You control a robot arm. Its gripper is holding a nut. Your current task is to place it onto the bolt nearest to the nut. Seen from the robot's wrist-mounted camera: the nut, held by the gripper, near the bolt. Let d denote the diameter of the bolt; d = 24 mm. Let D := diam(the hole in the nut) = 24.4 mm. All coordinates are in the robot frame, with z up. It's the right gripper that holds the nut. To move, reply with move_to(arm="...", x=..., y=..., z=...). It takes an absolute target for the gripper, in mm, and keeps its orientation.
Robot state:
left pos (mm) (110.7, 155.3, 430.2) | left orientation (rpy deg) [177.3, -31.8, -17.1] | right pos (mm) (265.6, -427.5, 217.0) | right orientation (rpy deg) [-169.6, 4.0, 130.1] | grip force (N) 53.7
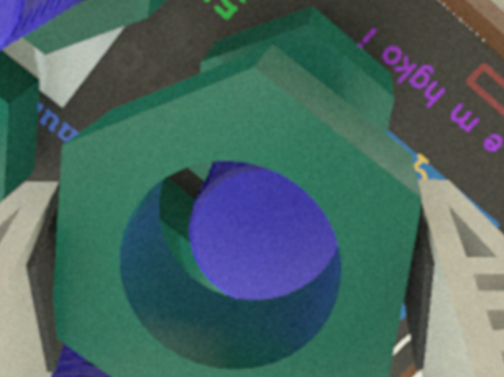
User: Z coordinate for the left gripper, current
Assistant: 430.2 mm
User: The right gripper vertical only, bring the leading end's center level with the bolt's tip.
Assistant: move_to(arm="right", x=265.6, y=-427.5, z=204.1)
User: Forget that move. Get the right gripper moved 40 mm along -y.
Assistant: move_to(arm="right", x=265.6, y=-467.5, z=217.0)
